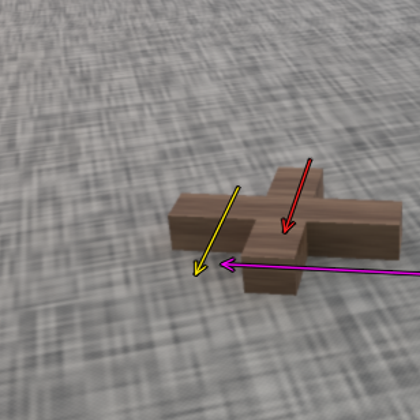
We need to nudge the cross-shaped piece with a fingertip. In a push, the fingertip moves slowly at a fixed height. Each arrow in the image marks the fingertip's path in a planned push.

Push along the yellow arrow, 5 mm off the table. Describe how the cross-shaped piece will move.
It slides, and turns counterclockwise by about 55° (seen from above).
